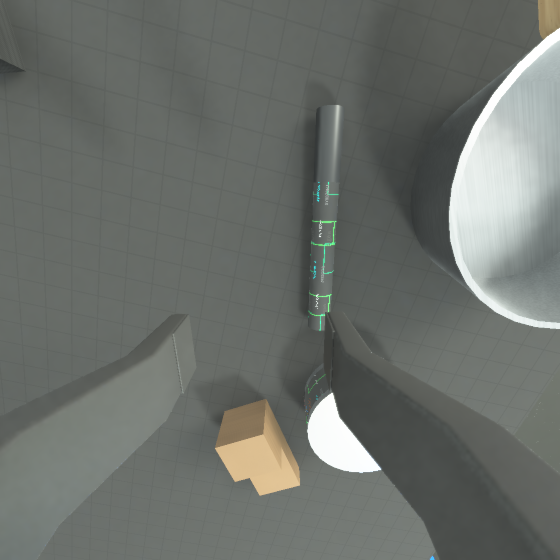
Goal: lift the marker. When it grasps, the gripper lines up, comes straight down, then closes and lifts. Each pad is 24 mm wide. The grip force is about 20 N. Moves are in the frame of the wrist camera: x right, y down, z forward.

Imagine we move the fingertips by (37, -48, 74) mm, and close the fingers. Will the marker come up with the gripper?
Yes.

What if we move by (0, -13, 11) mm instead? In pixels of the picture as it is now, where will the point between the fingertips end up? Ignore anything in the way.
(260, 305)

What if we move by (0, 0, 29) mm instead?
(263, 327)

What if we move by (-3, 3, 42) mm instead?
(259, 327)

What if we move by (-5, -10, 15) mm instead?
(249, 309)

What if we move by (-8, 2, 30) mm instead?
(247, 330)

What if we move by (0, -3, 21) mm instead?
(262, 324)

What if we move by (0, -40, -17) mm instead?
(254, 230)
